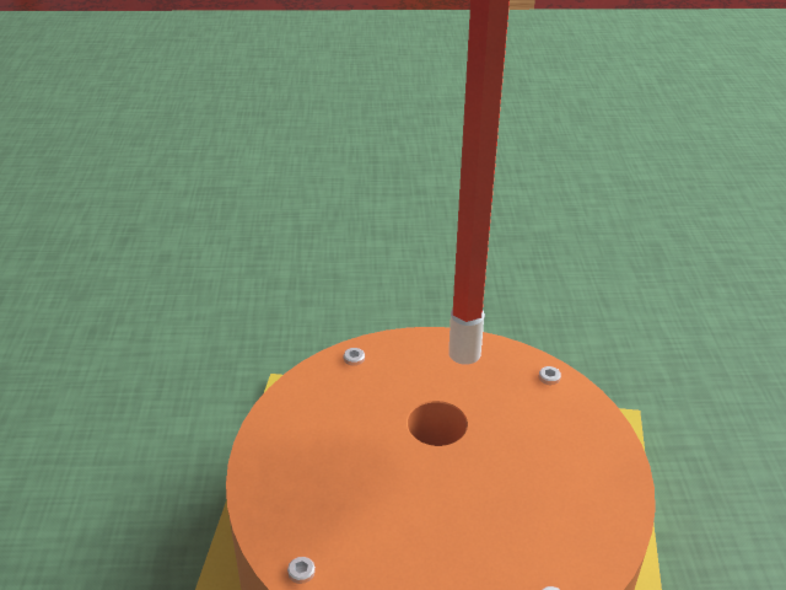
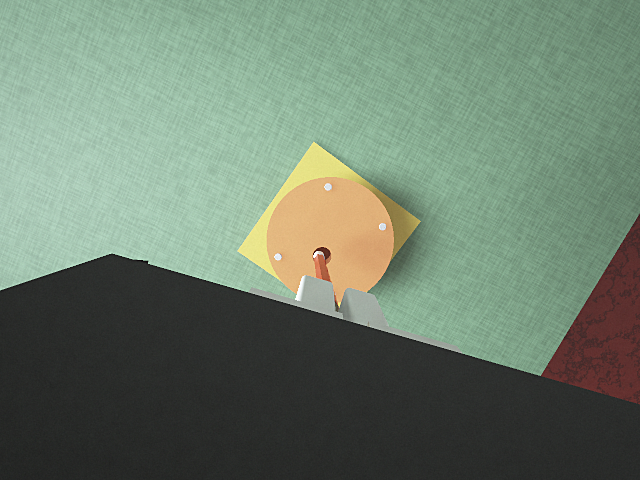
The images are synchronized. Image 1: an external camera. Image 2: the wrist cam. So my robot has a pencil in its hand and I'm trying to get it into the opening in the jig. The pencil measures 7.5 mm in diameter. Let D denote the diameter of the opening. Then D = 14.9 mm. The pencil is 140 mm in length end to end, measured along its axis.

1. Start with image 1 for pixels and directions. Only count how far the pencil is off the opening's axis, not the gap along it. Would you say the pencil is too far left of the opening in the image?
No

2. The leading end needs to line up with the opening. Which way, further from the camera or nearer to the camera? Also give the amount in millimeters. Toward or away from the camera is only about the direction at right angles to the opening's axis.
further, 2.9 mm

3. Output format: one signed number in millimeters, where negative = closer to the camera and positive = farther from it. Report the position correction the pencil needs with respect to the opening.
2.9

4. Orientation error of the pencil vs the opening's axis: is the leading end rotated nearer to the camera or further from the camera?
further

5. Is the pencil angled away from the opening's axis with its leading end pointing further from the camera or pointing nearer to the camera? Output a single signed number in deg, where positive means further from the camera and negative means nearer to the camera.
2.5
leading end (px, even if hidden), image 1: (464, 356)
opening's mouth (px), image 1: (437, 422)
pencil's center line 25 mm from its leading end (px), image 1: (470, 272)
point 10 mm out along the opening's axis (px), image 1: (438, 394)
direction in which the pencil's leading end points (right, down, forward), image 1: [0.00, 0.76, 0.65]
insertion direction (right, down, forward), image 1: [-0.01, 0.78, 0.62]
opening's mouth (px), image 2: (322, 256)
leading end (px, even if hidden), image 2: (318, 255)
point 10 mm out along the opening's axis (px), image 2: (322, 258)
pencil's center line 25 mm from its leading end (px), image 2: (320, 261)
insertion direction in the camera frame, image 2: [-0.02, -0.14, 0.99]
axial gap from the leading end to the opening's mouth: 25.9 mm
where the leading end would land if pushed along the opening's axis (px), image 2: (318, 249)
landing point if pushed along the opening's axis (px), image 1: (458, 433)
